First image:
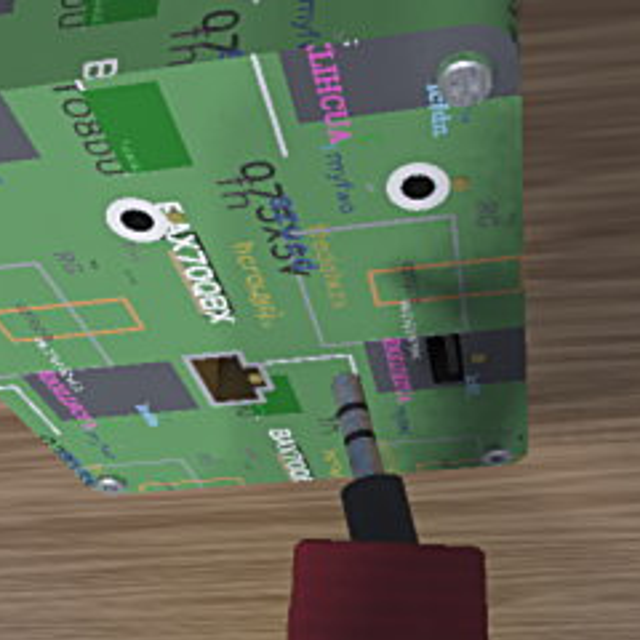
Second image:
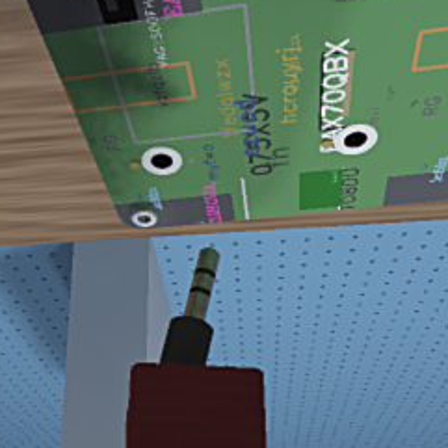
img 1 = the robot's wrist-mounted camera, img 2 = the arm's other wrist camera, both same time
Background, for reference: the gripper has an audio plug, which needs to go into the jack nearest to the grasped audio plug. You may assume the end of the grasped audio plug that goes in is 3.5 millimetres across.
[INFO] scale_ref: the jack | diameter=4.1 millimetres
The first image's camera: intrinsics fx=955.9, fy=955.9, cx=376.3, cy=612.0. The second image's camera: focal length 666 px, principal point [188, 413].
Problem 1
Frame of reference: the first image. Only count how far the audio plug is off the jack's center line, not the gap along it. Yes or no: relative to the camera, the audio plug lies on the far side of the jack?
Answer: Yes
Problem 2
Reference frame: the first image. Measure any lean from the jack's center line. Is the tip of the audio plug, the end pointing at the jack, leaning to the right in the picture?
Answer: No
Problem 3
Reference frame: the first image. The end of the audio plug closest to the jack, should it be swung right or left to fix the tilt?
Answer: It should be swung right.
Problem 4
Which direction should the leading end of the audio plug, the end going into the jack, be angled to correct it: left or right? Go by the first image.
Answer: right
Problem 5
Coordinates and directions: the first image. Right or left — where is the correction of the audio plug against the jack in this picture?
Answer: Right
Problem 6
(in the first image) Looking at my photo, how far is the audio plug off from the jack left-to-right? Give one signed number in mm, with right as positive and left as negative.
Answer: -8 mm
